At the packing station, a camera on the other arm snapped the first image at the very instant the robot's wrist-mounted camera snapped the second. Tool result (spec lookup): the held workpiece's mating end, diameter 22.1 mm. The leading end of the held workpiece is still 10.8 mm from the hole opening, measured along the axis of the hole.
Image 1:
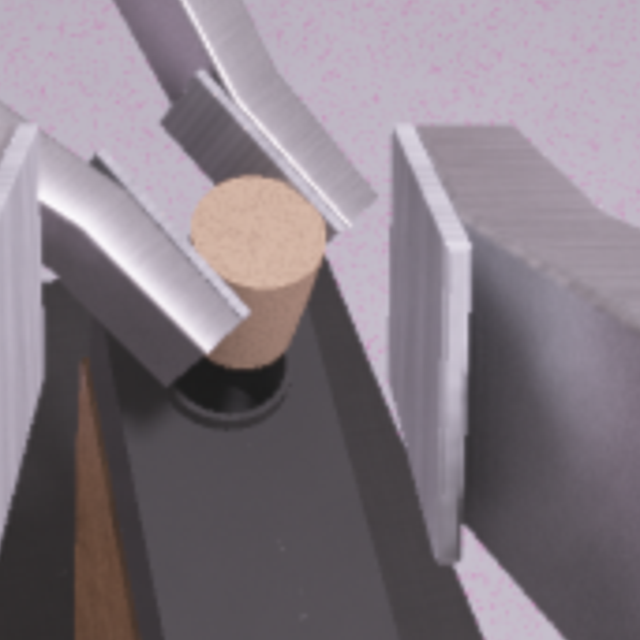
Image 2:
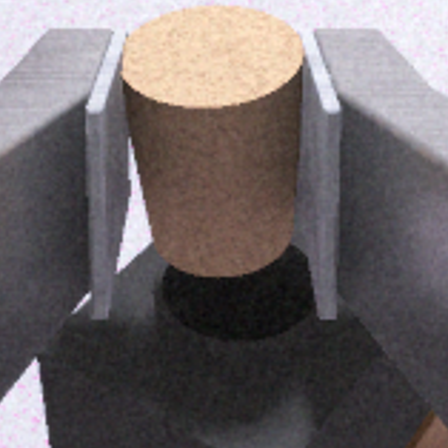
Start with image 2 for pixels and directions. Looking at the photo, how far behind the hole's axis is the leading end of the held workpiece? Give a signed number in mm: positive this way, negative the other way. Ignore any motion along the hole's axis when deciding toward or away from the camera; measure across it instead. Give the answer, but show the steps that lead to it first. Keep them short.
Image 2: leading end at (222, 227), hole at (240, 283)
Image 1: leading end at (239, 322), hole at (226, 360)
Let g be the gap along the axis, d the offset away from image 2's camera, and s the offset to the right in image 2
s ≈ -2.4 mm
In image 2 it looks 7.6 mm out along the axis: 0.73 g + 0.68 d + 0.01 s = 7.6
In image 1 it looks 7.3 mm out along the axis: 0.5 g - 0.47 d - 0.72 s = 7.3
Solving: g = 10.8 mm, d = -0.4 mm
=> -0.4
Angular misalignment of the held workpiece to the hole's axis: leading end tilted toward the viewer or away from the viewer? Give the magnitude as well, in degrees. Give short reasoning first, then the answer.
If it were straight, the held workpiece would be seen about 49° from end-on
It's seen about 49° from end-on
Its rear end leans 49 - 49 = 0°
=> 0 degrees
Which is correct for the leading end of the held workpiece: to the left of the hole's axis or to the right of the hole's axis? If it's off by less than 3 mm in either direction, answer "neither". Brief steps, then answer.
Leading end at (222, 227), hole at (240, 283)
Gap along the axis ≈ 10.8 mm
Pushed straight in, it lands at (223, 284)
Its miss has a component of 16.9 px to the left
Scale that way ≈ 6.98 px/mm
Offset = 16.9 / 6.98 = 2.4 mm
=> neither
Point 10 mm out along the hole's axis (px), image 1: (231, 333)
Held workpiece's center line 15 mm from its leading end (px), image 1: (249, 276)
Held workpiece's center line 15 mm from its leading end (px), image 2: (216, 140)
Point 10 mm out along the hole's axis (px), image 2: (239, 229)
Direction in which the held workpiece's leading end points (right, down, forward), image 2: [0.05, 0.85, 0.52]
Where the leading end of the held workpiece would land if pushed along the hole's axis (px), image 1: (234, 351)
